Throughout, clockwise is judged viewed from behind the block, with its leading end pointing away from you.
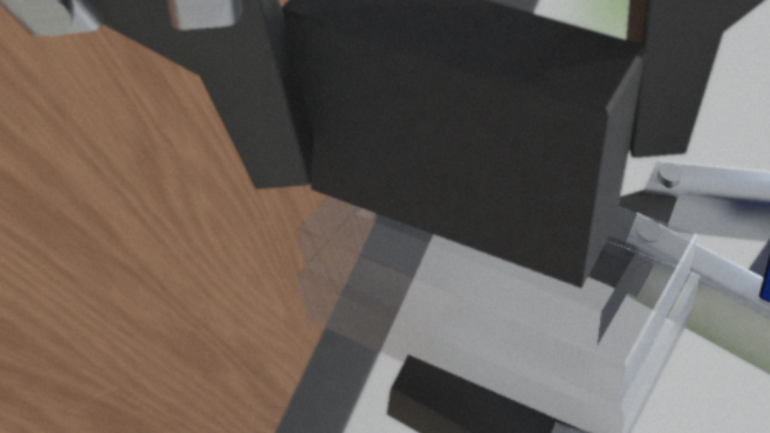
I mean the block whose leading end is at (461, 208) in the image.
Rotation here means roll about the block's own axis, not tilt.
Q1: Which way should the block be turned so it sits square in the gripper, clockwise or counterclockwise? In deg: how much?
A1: counterclockwise, 29 degrees
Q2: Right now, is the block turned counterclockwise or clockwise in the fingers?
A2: clockwise
